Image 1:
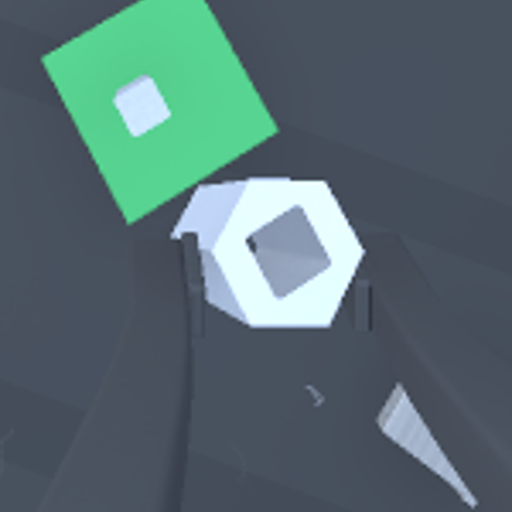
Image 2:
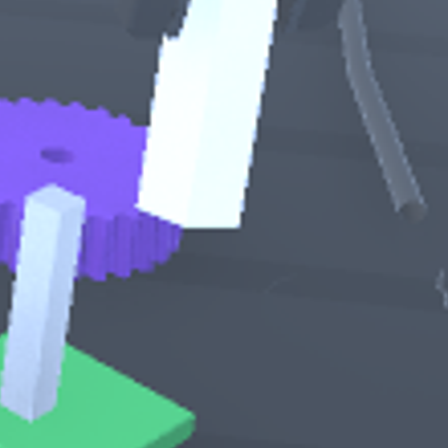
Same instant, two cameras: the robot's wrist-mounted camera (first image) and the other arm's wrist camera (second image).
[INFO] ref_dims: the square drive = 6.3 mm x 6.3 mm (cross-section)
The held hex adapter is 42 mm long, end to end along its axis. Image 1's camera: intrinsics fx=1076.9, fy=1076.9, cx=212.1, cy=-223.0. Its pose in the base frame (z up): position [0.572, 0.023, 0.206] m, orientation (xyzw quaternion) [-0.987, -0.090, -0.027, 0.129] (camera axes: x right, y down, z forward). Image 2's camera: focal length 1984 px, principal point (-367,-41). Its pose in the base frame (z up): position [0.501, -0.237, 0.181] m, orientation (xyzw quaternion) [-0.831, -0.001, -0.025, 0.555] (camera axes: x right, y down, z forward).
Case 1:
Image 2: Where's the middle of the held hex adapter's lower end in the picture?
(189,209)
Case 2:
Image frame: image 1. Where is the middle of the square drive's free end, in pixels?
(142,107)
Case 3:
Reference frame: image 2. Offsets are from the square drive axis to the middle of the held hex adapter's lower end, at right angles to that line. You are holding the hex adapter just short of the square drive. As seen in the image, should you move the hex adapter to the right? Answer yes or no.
No
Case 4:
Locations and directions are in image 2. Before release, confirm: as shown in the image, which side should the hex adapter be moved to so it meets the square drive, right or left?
Left
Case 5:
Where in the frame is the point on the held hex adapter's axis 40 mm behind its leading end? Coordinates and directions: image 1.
(284,250)
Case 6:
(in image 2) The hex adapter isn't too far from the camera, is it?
No, it isn't.
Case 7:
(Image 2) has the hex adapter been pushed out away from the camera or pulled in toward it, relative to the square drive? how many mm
pulled in toward the camera, 10 mm
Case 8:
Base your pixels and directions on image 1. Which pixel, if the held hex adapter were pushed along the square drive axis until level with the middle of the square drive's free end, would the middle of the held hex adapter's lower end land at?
(221,231)
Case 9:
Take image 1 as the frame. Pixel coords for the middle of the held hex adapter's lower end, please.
(225,240)
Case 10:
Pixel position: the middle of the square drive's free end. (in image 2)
(56,198)
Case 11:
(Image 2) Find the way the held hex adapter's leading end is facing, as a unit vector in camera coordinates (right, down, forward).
[-0.08, 0.96, 0.25]
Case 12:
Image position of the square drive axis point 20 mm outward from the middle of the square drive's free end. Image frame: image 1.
(144,114)
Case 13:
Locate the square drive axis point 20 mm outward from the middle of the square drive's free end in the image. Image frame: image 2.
(73,75)
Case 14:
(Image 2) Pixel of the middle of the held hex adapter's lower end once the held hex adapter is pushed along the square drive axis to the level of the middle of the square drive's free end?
(181,253)
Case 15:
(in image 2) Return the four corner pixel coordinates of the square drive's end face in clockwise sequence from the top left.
(25,196), (52,183), (87,200), (60,213)
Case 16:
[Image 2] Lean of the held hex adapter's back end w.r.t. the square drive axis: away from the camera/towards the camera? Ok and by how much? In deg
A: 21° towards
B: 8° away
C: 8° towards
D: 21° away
B
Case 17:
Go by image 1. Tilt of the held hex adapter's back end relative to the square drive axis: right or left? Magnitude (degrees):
Right, 4°
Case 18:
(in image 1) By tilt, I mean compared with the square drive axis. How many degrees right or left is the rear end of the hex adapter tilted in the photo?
4° right.
